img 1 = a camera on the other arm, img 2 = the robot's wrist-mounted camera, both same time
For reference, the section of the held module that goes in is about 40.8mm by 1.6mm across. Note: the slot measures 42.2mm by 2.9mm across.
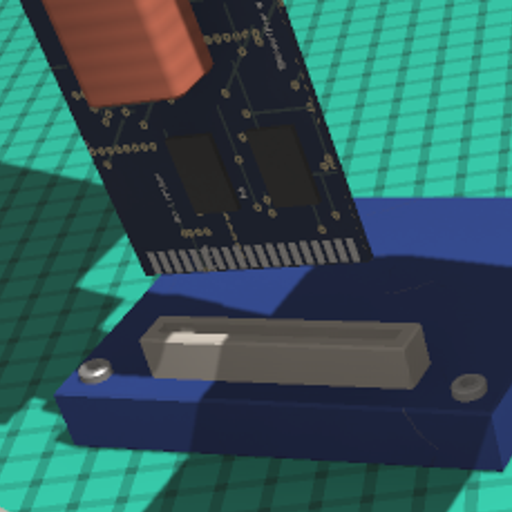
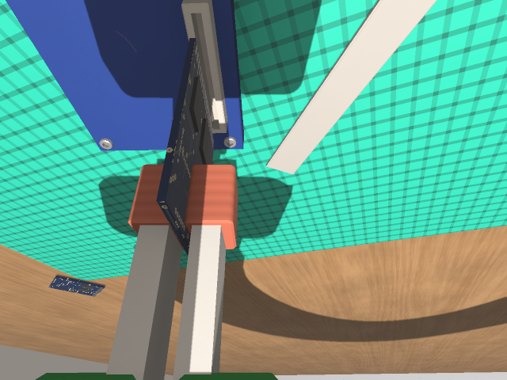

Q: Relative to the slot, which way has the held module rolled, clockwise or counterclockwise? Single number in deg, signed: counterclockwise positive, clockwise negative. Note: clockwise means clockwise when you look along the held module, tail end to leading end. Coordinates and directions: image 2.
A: -2.0

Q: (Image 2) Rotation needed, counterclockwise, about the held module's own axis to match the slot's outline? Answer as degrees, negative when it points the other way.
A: +2.0

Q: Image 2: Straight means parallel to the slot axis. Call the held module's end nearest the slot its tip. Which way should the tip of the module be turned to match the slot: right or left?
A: Right

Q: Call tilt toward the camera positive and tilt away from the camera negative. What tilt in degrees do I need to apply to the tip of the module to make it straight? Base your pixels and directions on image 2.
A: -4.8°

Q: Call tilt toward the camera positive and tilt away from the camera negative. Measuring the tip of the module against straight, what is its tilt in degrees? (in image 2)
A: +4.8°

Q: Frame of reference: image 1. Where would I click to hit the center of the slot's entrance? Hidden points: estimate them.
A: (276,330)

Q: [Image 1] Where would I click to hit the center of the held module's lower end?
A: (256,267)

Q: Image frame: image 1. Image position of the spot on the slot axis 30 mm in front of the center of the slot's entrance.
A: (219,144)

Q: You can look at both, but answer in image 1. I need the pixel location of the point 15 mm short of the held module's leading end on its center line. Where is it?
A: (218,173)

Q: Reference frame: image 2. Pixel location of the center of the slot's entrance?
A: (207,81)

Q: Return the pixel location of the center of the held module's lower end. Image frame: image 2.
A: (204,100)

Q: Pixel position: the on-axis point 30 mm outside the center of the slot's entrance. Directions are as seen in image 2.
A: (195,142)

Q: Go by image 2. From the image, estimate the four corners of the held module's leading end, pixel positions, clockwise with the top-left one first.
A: (189,38), (196,38), (214,143), (209,143)

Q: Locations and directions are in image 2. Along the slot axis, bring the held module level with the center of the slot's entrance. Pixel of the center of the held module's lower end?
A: (208,81)

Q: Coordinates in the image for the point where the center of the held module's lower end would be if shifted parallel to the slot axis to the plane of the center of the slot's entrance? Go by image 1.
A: (276,331)
